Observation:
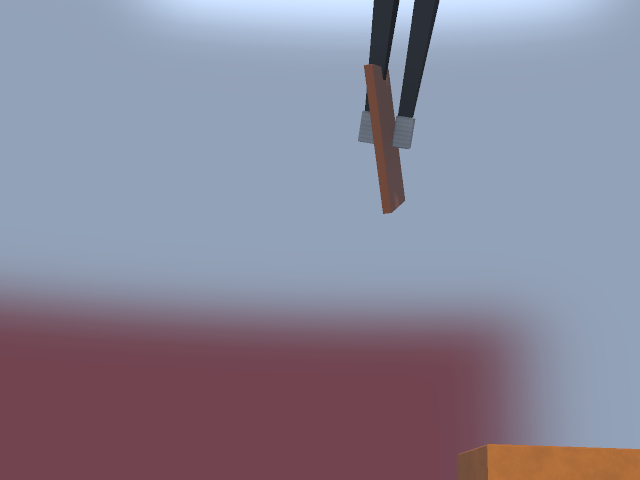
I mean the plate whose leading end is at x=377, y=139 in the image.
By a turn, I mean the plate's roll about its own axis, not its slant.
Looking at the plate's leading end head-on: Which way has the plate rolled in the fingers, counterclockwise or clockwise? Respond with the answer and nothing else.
Counterclockwise
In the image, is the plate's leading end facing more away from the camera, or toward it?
Toward
